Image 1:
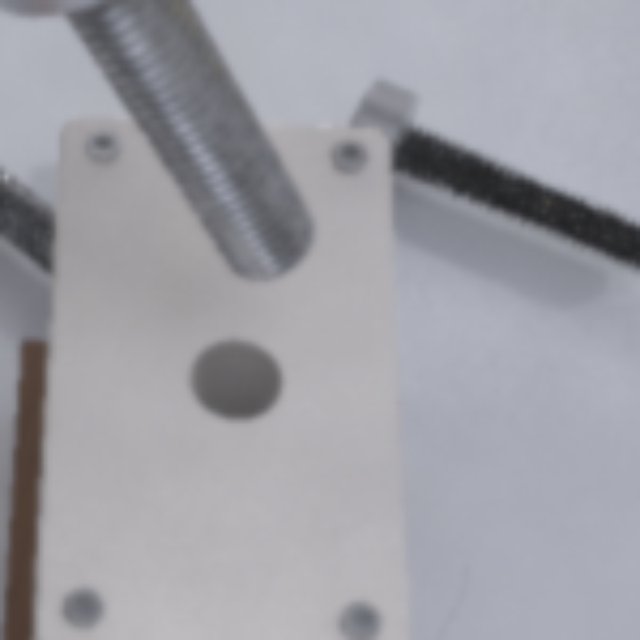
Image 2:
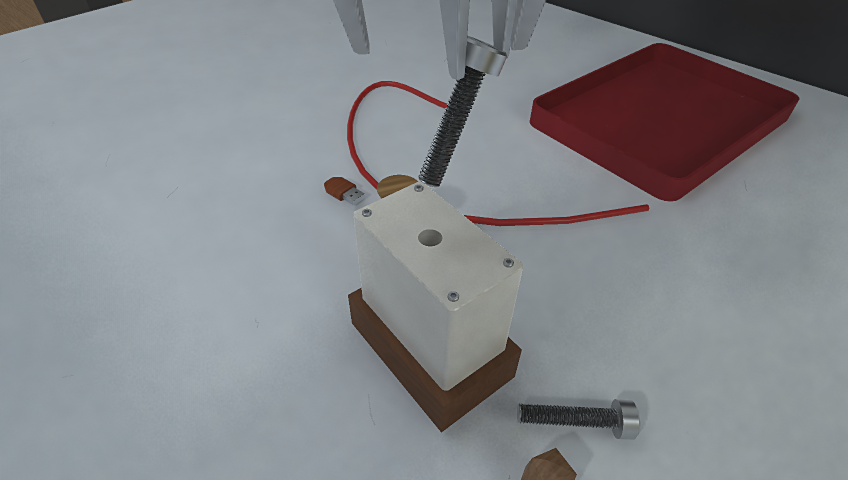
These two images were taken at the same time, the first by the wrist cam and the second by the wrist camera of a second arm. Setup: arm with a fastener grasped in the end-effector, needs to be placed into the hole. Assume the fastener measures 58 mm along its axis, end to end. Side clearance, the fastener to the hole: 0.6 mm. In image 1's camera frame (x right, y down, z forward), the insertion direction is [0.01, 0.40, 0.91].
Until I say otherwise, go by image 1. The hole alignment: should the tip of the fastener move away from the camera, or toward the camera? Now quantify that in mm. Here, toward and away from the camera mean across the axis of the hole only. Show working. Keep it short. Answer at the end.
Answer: Image 1: tip at (271, 242), hole at (236, 379)
Image 2: tip at (428, 182), hole at (430, 237)
Let g be the gap along the axis, d the offset away from image 1's camera, and s the offset to the right in image 1
s ≈ 0.4 mm
In image 1 it looks 14.5 mm out along the axis: 0.52 g + 0.85 d = 14.5
In image 2 it looks 23.0 mm out along the axis: 0.72 g - 0.61 d - 0.34 s = 23.0
Solving: g = 30.7 mm, d = -1.7 mm
Answer: away, 1.7 mm

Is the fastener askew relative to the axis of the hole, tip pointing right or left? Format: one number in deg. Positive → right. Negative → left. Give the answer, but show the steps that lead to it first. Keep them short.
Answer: Tip at (271, 242)
30 mm back along its center line: (162, 63)
If it were straight, that would be at (316, 42)
The difference has a component of 145.9 px left
At about 11.29 px/mm, that's 145.9 / 11.29 = 12.9 mm
Its upper end leans asin(12.9 / 30) = 25° that way, so its tip points right
Answer: 25
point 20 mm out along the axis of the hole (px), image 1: (257, 285)
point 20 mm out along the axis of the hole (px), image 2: (431, 204)
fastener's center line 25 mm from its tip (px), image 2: (451, 125)
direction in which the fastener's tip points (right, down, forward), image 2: [-0.35, 0.83, 0.43]
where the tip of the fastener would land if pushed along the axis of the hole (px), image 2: (427, 235)
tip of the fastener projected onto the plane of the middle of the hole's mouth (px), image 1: (236, 393)

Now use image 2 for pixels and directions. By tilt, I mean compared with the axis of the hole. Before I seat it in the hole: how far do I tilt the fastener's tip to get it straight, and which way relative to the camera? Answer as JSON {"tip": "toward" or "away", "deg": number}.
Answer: {"tip": "away", "deg": 18}

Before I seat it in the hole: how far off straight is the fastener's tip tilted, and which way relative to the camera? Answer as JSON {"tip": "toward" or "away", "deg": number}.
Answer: {"tip": "toward", "deg": 18}

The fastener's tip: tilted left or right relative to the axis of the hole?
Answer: left
